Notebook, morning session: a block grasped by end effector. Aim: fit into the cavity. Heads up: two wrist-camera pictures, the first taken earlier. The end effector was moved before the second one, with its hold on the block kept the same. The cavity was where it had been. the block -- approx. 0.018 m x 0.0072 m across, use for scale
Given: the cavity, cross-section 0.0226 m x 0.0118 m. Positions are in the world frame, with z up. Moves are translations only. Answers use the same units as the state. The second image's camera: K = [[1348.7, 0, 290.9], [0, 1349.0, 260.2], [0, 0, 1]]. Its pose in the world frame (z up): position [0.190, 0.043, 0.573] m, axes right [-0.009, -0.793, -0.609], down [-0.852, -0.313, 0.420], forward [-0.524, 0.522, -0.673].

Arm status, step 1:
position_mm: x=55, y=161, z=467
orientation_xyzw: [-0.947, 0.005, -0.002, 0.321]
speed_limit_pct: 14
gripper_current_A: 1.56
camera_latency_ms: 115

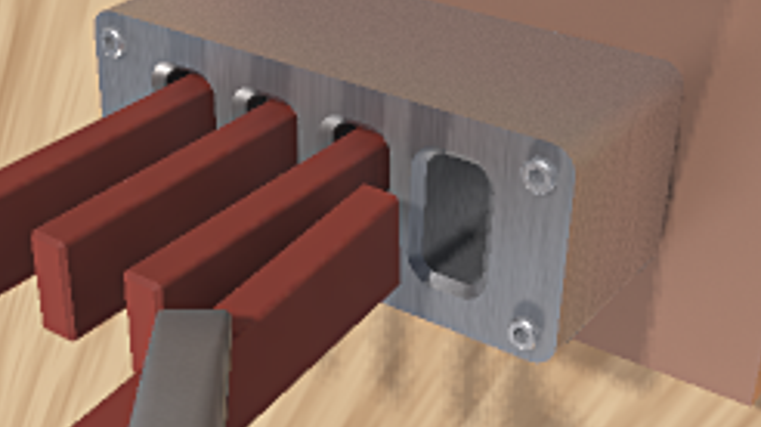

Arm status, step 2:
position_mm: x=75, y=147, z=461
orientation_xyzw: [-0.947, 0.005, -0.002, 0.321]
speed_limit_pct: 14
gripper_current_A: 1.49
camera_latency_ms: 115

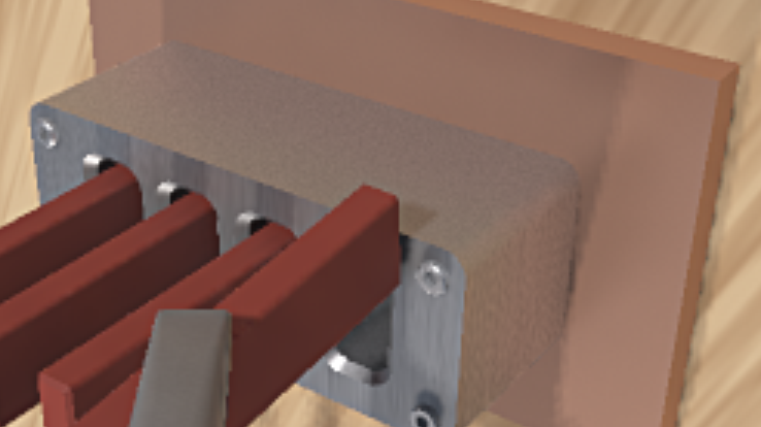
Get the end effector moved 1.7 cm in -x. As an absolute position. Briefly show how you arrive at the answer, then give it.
Now at x=75, y=147, z=461
Move by x=-17, y=0, z=0
x: 75 - 17 = 58
y: 147 + 0 = 147
z: 461 + 0 = 461
Final answer: x=58, y=147, z=461
